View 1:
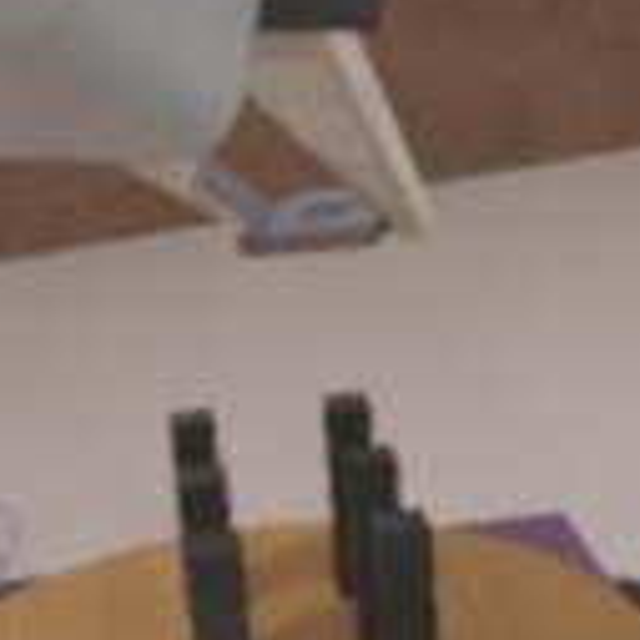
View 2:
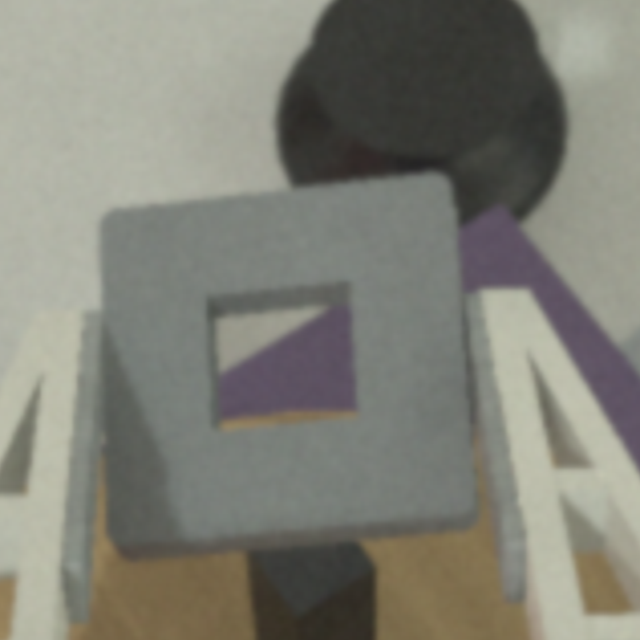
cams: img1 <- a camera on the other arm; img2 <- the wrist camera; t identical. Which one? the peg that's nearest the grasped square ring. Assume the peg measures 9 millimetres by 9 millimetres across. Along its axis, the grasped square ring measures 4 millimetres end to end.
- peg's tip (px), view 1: (346, 400)
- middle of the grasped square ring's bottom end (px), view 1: (333, 230)
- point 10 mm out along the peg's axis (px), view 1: (342, 352)
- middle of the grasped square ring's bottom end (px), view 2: (289, 376)
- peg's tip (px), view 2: (310, 553)
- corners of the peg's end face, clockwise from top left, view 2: (243, 541), (323, 491), (377, 565), (296, 617)
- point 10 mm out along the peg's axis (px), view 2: (307, 512)
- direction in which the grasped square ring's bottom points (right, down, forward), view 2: [0.15, 0.37, 0.92]
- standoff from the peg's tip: 0.0348 m
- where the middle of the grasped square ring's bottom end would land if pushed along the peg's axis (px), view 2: (299, 540)
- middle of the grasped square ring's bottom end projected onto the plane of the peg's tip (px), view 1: (344, 397)

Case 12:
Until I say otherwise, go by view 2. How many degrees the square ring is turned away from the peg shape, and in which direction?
31° clockwise

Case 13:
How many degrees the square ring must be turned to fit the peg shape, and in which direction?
31° counterclockwise

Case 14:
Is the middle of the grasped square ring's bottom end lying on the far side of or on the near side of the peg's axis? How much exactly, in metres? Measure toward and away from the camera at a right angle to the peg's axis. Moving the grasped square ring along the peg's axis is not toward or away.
0.0014 m to the far side
